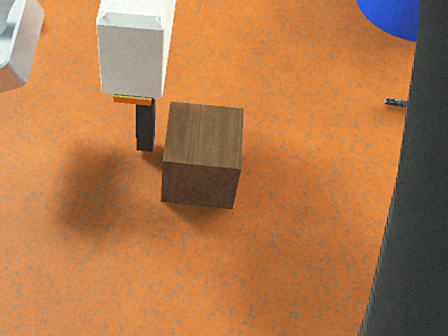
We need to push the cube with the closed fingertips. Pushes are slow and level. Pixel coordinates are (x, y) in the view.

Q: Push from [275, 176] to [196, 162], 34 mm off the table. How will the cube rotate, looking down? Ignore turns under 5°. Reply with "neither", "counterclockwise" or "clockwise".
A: clockwise
